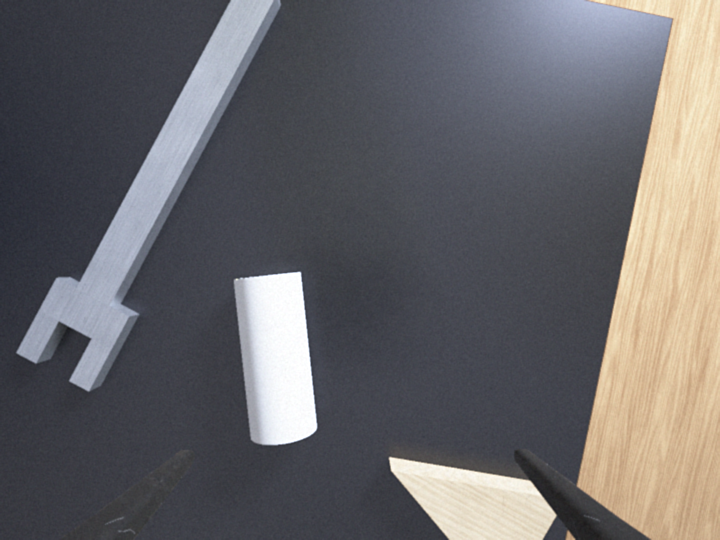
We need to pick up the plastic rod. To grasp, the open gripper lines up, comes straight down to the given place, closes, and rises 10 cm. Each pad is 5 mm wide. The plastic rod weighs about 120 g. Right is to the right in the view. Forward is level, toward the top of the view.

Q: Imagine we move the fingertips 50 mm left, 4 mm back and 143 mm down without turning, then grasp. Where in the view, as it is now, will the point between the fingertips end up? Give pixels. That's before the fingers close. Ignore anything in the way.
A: [276, 370]

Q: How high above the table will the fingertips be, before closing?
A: 14 mm

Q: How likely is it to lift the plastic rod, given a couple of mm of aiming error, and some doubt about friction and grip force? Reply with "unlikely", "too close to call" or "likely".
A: likely
